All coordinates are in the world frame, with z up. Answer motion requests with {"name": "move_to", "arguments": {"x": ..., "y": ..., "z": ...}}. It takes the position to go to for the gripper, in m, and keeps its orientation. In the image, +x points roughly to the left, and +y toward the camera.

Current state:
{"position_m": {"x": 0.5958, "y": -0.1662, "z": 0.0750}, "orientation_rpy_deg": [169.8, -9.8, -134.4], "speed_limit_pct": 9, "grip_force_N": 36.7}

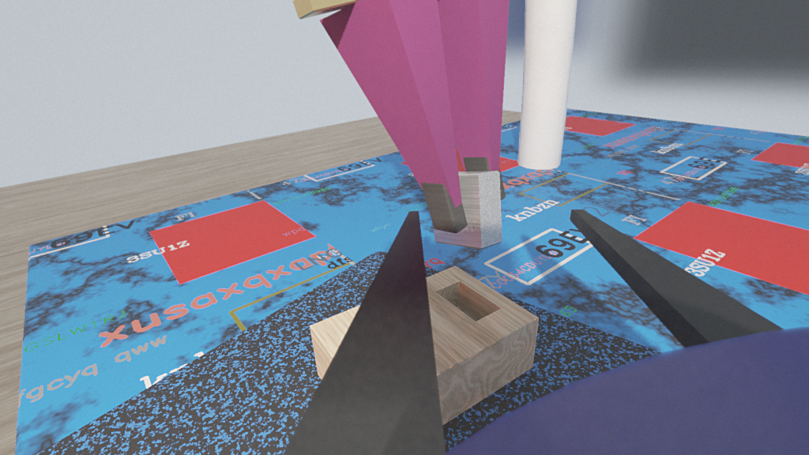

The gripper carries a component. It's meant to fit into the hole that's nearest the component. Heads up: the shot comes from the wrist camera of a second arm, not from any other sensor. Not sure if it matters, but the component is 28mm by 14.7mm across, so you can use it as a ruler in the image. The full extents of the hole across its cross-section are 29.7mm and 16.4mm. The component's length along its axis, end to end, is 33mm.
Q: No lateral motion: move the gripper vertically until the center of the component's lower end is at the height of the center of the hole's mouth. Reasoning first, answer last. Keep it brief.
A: Now at {"x": 0.5958, "y": -0.1662, "z": 0.0750}
Move by {"x": 0.0000, "y": 0.0000, "z": -0.0314}
x: 0.5958 + 0.0000 = 0.5958
y: -0.1662 + 0.0000 = -0.1662
z: 0.0750 - 0.0314 = 0.0436
Answer: {"name": "move_to", "arguments": {"x": 0.5958, "y": -0.1662, "z": 0.0436}}

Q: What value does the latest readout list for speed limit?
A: 9%
